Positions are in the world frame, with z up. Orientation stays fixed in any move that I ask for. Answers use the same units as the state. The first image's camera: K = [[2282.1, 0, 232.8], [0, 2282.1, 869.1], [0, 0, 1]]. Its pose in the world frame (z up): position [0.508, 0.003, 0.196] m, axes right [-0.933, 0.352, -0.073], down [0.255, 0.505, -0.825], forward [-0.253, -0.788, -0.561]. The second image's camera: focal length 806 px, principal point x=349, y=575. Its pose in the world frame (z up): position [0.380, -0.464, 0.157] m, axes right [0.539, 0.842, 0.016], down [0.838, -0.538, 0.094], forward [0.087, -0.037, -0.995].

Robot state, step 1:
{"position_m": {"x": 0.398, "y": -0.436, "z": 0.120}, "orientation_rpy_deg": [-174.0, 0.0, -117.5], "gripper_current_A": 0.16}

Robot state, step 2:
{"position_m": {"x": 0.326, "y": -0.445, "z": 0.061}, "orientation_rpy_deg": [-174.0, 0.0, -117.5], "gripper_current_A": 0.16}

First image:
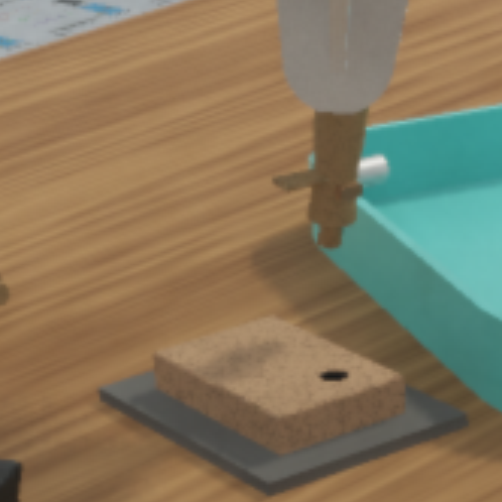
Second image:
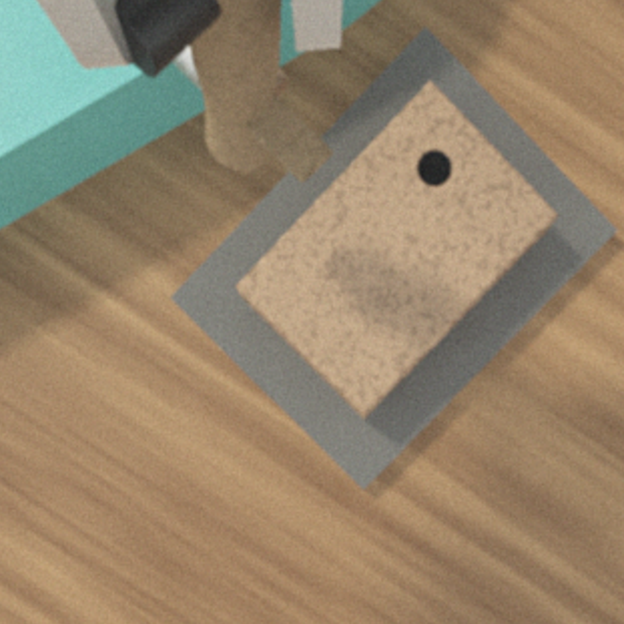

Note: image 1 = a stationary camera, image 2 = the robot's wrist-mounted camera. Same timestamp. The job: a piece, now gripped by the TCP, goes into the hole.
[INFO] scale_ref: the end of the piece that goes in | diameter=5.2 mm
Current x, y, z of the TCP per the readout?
{"x": 0.326, "y": -0.445, "z": 0.061}
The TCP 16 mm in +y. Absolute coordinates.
{"x": 0.326, "y": -0.429, "z": 0.061}
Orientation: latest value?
[-174.0, 0.0, -117.5]
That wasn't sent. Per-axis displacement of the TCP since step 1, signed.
{"x": -0.072, "y": -0.009, "z": -0.059}
